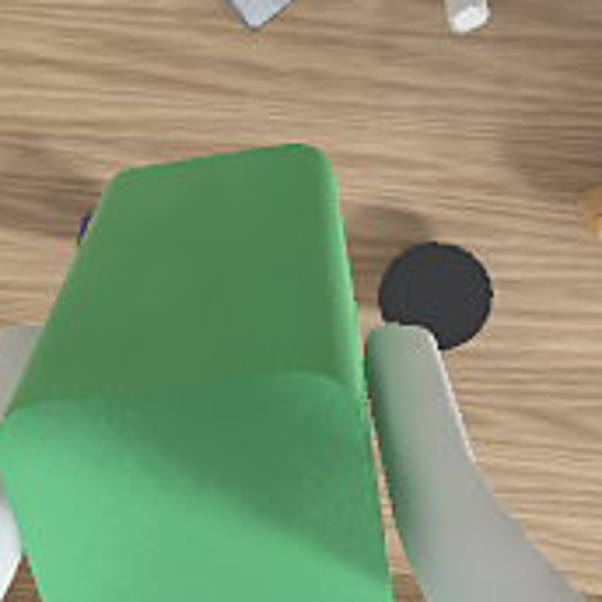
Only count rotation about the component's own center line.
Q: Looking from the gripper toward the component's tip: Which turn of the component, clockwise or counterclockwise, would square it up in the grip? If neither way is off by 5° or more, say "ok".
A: Clockwise
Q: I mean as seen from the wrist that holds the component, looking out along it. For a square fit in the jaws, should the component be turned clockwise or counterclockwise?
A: Clockwise
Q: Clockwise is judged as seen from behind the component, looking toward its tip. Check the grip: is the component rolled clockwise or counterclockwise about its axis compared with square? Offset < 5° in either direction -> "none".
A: Counterclockwise
